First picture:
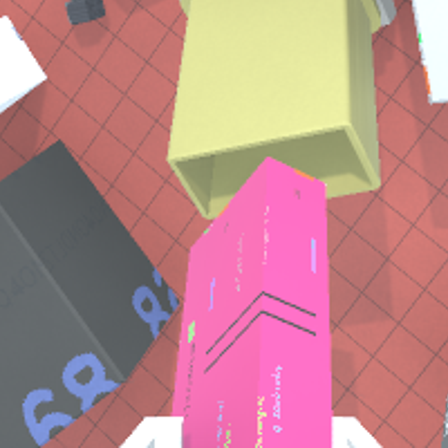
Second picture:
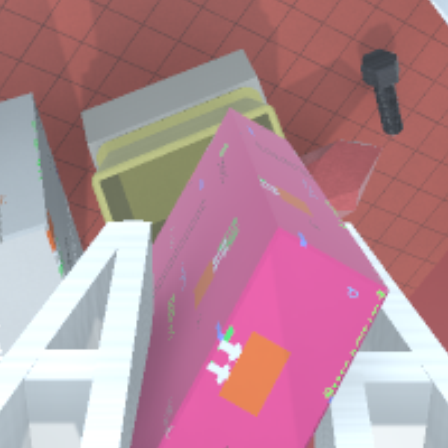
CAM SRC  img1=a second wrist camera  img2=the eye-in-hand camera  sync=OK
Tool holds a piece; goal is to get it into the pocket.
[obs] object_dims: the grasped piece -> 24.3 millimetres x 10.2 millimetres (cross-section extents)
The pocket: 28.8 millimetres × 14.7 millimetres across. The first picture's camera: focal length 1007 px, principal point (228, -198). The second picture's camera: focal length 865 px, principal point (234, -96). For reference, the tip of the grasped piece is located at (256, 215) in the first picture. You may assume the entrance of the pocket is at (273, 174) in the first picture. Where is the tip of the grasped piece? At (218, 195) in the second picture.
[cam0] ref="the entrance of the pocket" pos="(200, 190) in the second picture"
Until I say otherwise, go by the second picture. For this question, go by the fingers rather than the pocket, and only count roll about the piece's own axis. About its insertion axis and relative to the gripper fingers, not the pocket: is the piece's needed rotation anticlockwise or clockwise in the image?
anticlockwise
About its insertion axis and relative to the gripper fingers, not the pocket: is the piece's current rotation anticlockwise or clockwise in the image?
clockwise
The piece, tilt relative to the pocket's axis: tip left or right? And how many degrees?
1° right
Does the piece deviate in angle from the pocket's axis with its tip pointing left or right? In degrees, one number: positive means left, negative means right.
-1
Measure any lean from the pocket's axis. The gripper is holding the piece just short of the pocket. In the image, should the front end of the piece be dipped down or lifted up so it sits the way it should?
down
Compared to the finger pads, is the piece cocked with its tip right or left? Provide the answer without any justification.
left
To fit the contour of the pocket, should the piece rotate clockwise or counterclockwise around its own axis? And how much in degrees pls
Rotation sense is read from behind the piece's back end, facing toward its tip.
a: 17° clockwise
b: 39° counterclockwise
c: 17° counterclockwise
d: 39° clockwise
d
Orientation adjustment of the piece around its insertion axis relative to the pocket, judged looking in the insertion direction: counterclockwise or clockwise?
clockwise
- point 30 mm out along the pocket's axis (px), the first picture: (265, 362)
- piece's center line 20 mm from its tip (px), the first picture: (250, 334)
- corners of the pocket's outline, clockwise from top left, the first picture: (174, 162), (344, 128), (373, 186), (208, 216)
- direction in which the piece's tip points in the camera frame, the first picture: [0.06, -0.46, 0.89]
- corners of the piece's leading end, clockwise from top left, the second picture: (229, 107), (287, 140), (207, 284), (148, 251)
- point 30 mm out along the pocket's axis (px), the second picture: (210, 224)
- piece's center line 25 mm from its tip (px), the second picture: (228, 246)
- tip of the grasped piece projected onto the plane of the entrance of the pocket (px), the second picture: (216, 188)
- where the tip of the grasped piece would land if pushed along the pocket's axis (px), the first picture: (258, 174)
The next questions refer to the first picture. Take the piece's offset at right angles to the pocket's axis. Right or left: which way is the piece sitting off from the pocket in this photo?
left
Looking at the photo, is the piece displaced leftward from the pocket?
Yes
